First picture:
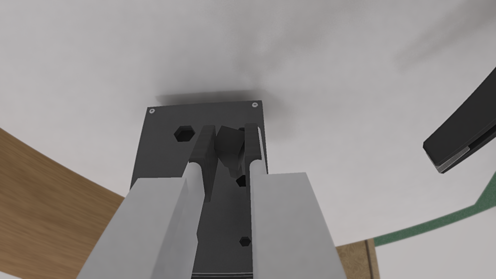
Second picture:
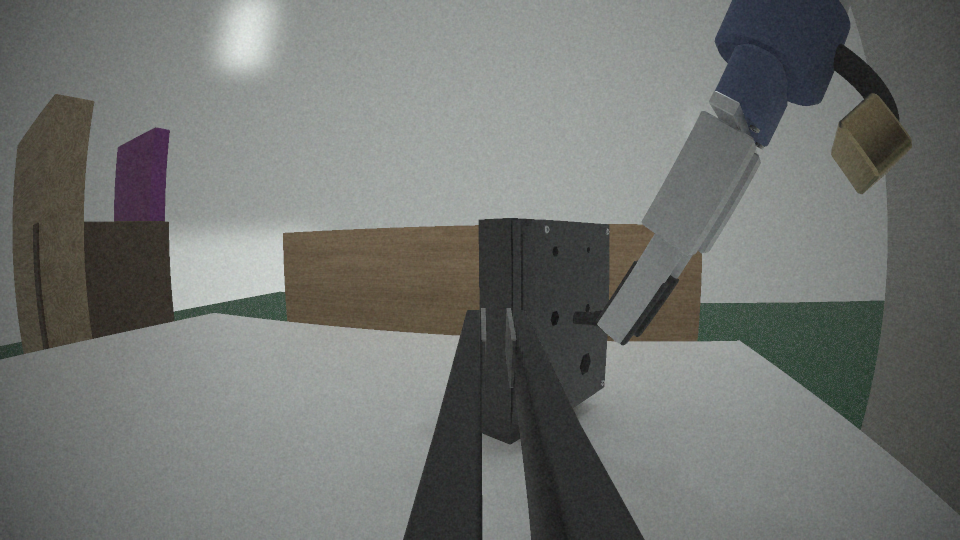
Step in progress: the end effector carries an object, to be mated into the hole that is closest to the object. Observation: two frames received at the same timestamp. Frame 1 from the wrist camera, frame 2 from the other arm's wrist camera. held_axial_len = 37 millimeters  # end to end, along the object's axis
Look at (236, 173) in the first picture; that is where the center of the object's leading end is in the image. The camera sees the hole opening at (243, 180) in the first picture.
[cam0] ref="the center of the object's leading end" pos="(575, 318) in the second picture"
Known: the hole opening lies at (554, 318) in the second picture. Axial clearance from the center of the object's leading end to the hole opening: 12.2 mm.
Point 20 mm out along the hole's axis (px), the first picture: (241, 164)
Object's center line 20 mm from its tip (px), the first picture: (232, 156)
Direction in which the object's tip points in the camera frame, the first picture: [0.05, 0.53, 0.84]
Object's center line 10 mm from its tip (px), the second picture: (591, 319)
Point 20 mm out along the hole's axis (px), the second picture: (584, 322)
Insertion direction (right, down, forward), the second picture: [-0.73, -0.04, 0.68]
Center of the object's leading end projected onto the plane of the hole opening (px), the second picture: (558, 315)
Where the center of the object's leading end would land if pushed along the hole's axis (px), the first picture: (237, 182)
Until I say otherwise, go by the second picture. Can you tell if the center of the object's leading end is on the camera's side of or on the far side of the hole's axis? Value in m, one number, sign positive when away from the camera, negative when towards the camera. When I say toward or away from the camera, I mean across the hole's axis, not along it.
+0.0033
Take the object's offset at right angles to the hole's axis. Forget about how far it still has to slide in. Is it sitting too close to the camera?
No
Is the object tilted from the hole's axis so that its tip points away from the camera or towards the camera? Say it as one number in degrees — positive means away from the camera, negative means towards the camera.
-0.5
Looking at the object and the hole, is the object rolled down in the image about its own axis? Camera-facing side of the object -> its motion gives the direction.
No
